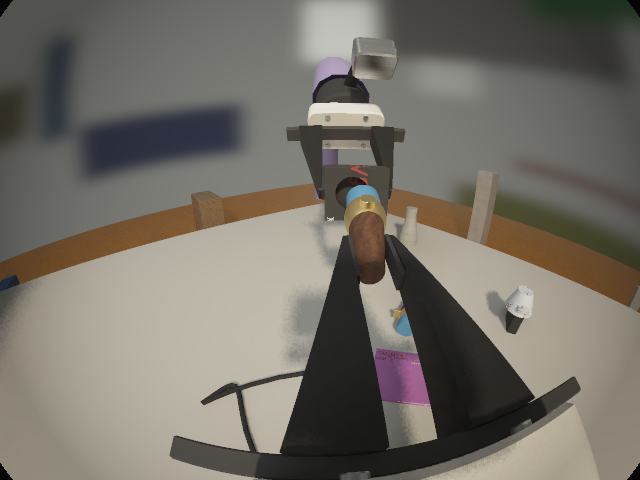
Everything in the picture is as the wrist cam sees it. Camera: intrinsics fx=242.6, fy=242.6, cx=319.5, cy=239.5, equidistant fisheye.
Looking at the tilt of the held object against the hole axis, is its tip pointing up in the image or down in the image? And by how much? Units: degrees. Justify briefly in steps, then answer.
Tip at (362, 198)
50 mm back along its center line: (370, 263)
If it were straight, that would be at (377, 230)
The difference has a component of 36.0 px down in the image
At about 2.37 px/mm, that's 36.0 / 2.37 = 15.2 mm
Its tail end leans asin(15.2 / 50) = 18° that way, so its tip points up in the image
Answer: Up, 18°
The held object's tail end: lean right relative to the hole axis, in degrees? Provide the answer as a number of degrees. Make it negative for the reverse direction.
-1
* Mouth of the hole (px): (352, 193)
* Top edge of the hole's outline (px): (353, 176)
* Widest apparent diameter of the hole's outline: 34 px
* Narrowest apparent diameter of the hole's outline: 33 px
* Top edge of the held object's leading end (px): (363, 184)
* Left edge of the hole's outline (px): (335, 193)
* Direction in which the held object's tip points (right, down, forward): [0.07, -0.66, 0.75]
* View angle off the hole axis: 13°
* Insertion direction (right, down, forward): [0.05, -0.40, 0.92]
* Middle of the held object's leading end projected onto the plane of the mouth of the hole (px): (360, 193)
